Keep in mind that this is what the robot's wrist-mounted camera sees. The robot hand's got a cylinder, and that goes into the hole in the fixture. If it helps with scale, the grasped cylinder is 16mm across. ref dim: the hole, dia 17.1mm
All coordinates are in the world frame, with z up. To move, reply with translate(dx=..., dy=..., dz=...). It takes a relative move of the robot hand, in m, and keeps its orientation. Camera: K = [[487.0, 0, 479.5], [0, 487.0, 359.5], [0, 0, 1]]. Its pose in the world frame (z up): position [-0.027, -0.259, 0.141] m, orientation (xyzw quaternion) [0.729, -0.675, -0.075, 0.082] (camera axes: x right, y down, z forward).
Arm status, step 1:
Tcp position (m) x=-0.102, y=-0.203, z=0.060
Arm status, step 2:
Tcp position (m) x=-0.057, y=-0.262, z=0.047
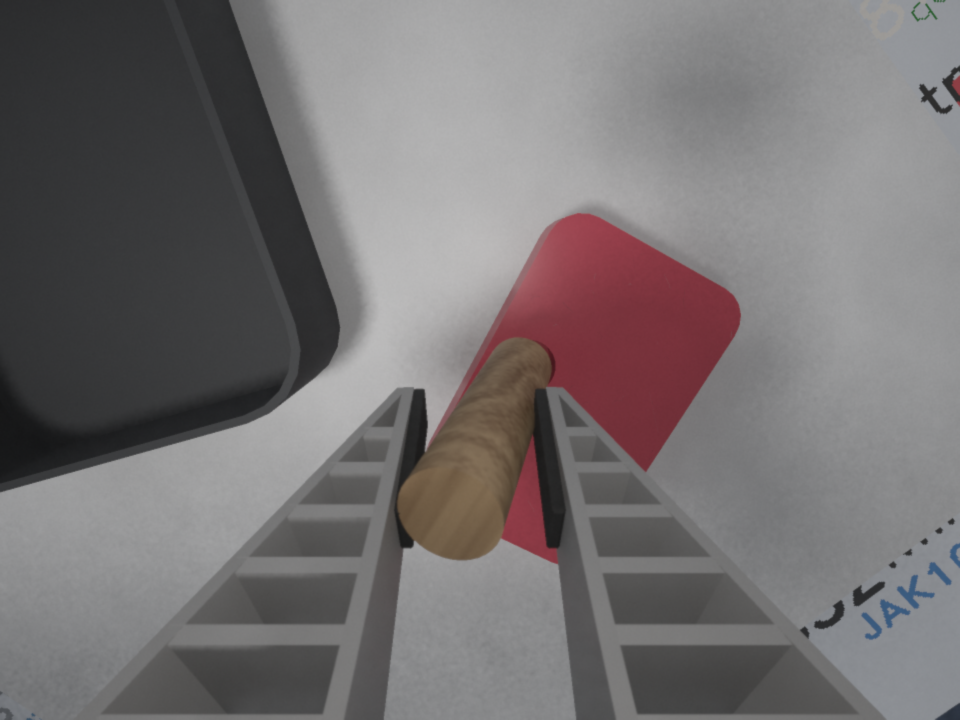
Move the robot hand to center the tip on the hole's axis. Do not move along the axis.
translate(dx=-0.006, dy=-0.005, dz=0.000)
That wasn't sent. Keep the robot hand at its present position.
translate(dx=0.000, dy=0.000, dz=0.000)
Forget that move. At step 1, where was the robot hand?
x=-0.102, y=-0.203, z=0.060
